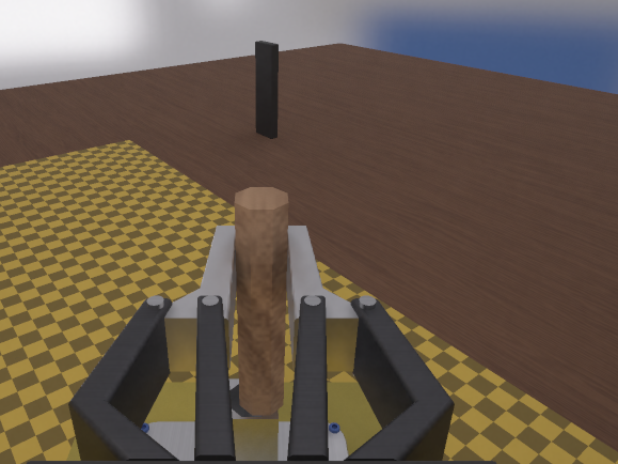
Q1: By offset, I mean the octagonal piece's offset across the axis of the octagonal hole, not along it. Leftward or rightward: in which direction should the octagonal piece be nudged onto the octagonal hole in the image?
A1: Leftward
